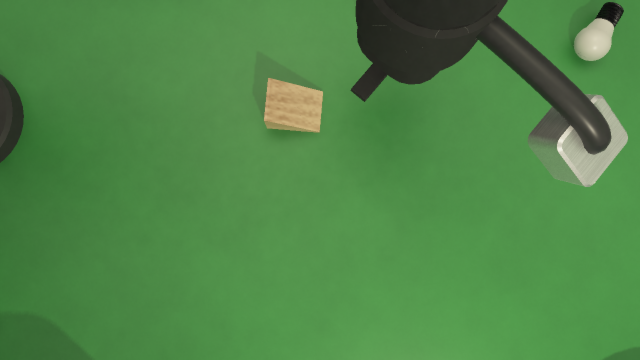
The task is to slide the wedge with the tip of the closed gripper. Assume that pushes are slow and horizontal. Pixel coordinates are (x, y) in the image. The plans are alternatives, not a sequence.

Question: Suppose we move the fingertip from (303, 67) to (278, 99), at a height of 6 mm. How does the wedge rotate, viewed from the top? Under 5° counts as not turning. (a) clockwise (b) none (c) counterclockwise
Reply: c

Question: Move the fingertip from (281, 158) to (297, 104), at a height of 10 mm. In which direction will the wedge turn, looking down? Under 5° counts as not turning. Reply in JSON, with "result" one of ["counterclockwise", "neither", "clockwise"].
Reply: {"result": "counterclockwise"}

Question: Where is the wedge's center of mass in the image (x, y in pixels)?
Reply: (287, 106)

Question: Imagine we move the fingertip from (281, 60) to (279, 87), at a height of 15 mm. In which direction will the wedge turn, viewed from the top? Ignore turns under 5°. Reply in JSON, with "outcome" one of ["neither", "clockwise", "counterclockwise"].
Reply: {"outcome": "counterclockwise"}

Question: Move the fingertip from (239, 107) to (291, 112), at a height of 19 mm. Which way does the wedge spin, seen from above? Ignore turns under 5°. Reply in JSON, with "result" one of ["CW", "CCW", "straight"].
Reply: {"result": "CCW"}

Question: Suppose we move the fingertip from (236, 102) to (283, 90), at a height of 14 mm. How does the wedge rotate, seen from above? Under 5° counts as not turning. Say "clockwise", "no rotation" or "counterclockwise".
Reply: clockwise

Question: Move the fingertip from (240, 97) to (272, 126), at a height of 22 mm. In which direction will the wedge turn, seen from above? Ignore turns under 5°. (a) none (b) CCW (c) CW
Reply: b
